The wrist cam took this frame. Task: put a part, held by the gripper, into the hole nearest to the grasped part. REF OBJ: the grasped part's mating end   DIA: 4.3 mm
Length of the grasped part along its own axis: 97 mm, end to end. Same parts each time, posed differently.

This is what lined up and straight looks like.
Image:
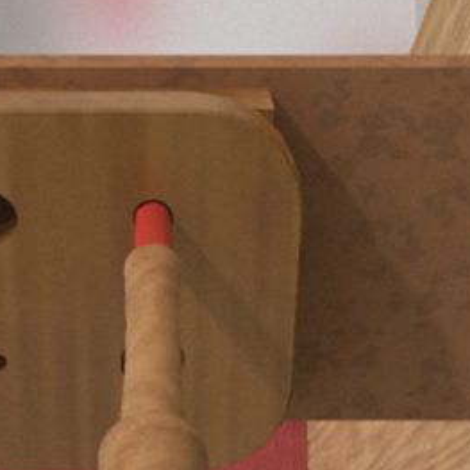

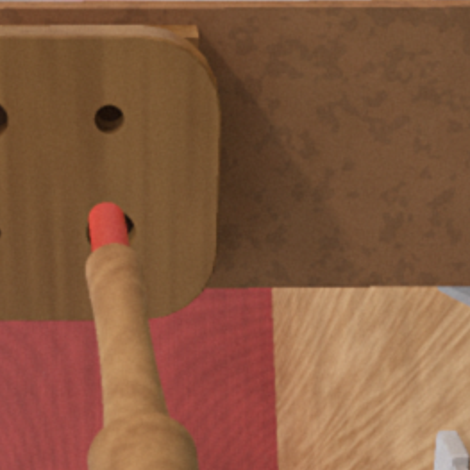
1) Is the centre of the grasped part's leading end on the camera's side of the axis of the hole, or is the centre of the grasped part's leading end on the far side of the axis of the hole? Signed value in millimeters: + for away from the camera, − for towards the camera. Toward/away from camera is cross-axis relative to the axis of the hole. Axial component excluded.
-6.2
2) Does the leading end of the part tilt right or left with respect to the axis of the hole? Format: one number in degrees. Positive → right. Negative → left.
-4
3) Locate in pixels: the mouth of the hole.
(109, 119)
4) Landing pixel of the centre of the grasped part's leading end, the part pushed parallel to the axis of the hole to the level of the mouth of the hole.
(111, 81)

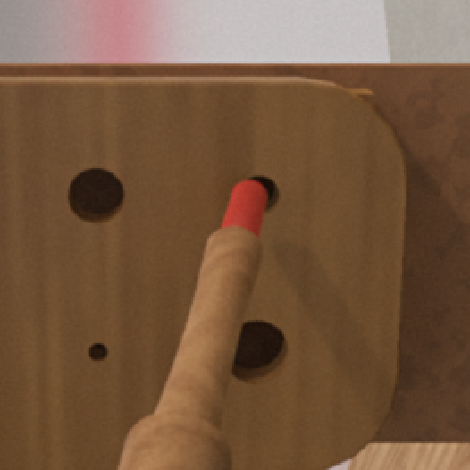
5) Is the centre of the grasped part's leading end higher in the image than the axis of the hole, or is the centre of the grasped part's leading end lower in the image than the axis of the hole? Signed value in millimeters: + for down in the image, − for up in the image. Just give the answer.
-0.5
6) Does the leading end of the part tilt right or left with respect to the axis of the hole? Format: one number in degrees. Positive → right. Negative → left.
10
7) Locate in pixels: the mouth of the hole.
(259, 196)
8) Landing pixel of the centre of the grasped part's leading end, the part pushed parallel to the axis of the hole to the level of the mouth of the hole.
(247, 191)

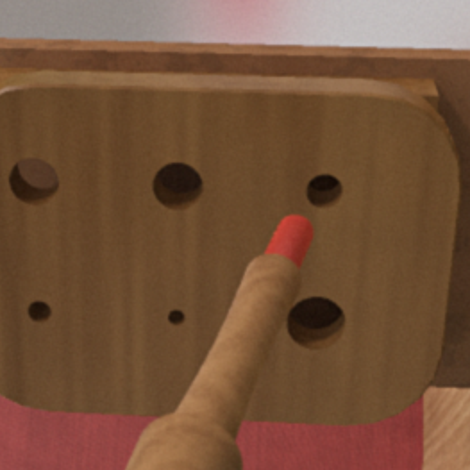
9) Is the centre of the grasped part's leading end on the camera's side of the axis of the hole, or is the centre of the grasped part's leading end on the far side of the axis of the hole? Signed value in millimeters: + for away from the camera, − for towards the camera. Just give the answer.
-3.0
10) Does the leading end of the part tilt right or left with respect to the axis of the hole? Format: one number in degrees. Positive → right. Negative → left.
10
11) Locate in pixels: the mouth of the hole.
(324, 191)
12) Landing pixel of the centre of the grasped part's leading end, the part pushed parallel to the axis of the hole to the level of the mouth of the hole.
(295, 171)

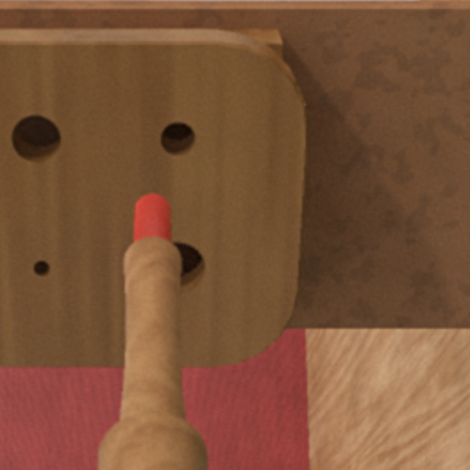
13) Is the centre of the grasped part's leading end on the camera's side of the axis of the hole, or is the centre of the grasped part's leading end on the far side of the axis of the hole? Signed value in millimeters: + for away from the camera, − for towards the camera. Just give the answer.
-0.8
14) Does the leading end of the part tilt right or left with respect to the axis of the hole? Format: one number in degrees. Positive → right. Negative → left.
0
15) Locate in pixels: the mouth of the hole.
(178, 139)
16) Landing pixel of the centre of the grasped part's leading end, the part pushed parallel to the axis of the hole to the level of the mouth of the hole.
(152, 134)
